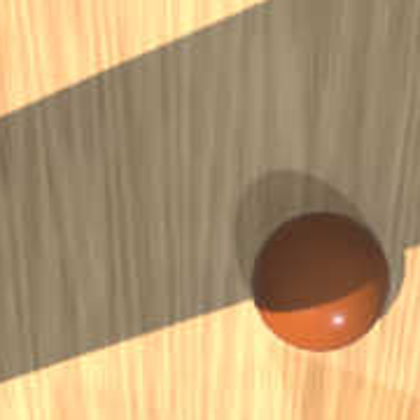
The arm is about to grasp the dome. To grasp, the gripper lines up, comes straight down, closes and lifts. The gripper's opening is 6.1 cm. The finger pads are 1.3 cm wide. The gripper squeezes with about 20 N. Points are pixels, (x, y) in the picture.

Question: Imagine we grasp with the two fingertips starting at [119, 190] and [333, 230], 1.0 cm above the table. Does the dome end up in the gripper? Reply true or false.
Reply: false
